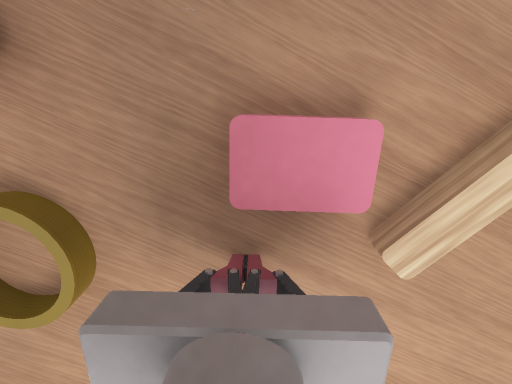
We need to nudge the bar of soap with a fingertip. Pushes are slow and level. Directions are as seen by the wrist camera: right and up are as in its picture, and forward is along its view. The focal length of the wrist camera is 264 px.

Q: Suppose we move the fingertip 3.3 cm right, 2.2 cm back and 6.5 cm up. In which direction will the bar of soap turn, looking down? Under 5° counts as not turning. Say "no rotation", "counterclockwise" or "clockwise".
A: no rotation
